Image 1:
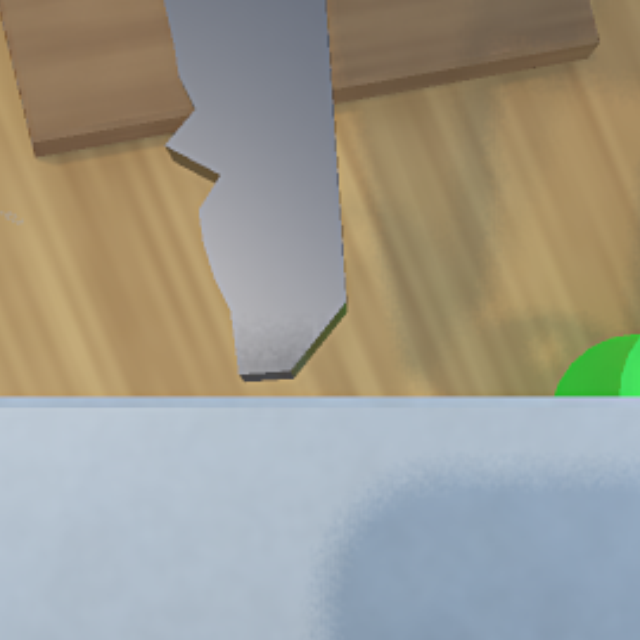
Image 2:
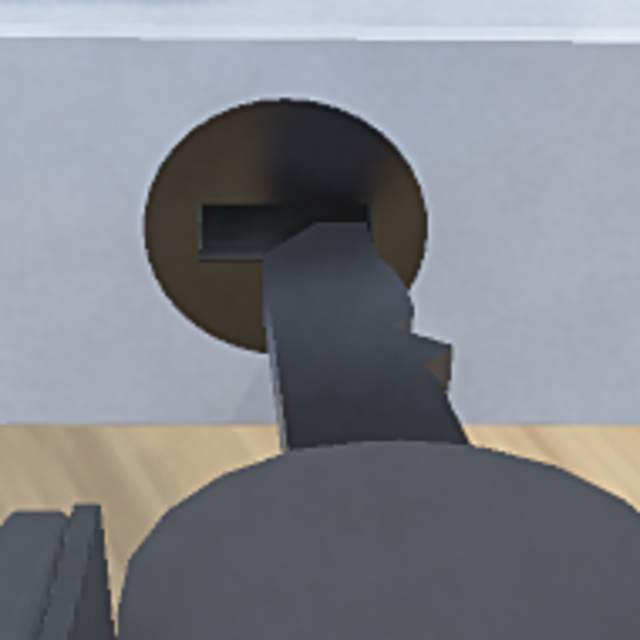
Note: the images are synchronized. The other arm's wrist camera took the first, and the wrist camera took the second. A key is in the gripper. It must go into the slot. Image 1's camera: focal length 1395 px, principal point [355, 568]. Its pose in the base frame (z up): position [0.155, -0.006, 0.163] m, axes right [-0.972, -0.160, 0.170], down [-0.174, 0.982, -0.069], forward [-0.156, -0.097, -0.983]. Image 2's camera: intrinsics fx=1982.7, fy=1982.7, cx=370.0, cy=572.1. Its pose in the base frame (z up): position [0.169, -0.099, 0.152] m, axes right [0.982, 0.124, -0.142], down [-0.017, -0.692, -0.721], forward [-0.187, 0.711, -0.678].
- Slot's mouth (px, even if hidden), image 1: [322, 416]
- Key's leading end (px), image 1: [266, 376]
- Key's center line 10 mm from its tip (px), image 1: [252, 164]
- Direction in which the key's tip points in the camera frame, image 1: [0.07, 1.00, -0.01]
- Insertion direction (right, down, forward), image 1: [0.00, 1.00, 0.03]
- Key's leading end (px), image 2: [340, 244]
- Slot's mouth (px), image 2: [286, 232]
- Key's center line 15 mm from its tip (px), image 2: [374, 424]
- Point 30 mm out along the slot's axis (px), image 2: [291, 611]
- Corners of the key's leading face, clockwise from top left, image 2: [316, 222], [366, 222], [363, 266], [315, 266]
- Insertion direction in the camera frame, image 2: [-0.04, -0.60, 0.80]
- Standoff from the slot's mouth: 1.8 mm
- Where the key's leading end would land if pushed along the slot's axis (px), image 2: [339, 226]
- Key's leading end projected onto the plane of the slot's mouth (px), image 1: [267, 416]

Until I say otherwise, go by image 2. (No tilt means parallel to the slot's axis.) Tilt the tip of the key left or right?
Right

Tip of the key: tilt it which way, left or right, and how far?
4° to the right

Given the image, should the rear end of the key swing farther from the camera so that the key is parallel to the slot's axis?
No
